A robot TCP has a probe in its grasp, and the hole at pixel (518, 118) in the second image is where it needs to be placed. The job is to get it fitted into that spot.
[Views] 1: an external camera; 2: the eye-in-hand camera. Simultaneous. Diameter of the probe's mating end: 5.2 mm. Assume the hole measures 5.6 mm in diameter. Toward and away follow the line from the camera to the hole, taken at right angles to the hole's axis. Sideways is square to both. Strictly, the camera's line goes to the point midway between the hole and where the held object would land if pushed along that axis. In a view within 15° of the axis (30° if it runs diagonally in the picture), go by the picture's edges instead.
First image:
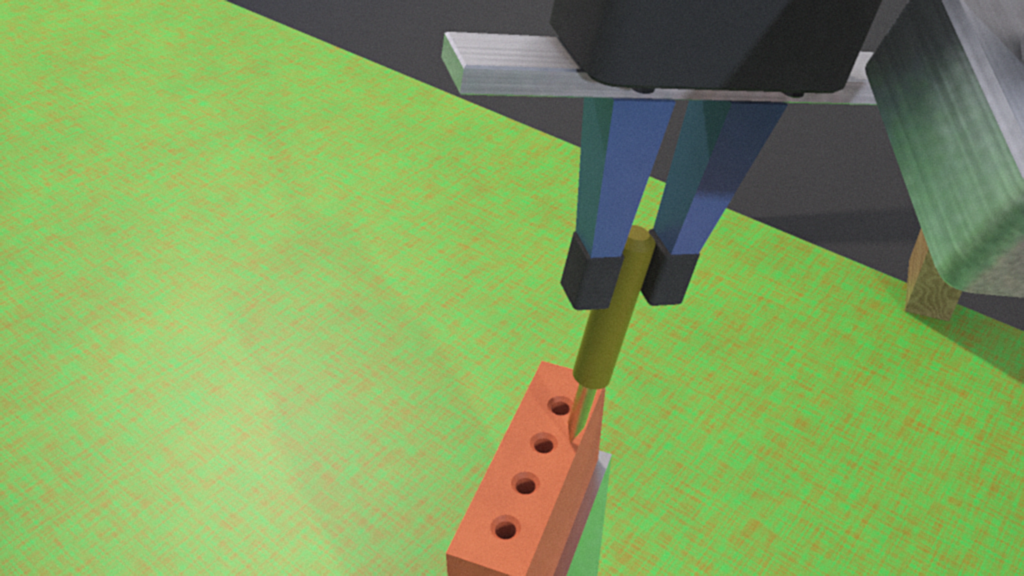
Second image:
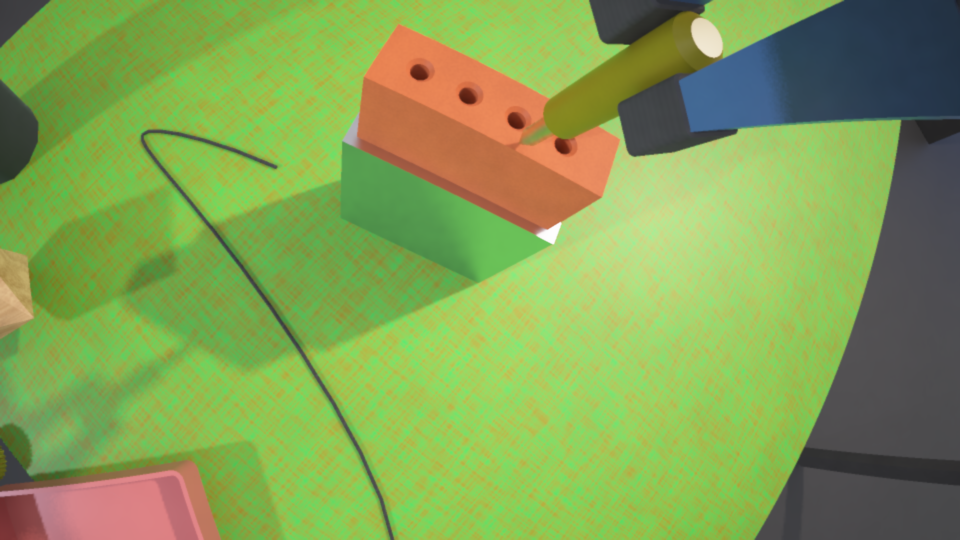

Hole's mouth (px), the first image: [543, 443]
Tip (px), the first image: [570, 441]
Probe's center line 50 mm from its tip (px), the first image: [612, 308]
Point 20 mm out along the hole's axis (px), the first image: [545, 395]
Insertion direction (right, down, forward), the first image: [0.00, 0.76, 0.65]
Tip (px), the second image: [519, 143]
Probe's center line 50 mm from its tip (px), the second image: [622, 83]
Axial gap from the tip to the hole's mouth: 0 mm
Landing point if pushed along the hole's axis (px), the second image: [519, 143]
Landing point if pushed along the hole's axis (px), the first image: [570, 442]

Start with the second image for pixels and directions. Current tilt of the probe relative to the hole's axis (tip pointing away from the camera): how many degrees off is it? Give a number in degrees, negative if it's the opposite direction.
7

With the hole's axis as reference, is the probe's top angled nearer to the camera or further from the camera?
Nearer

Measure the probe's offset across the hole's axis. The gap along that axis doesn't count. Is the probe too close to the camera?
Yes.

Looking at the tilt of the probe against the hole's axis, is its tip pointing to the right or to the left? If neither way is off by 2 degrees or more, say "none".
Left

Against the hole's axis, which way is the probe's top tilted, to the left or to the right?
Right
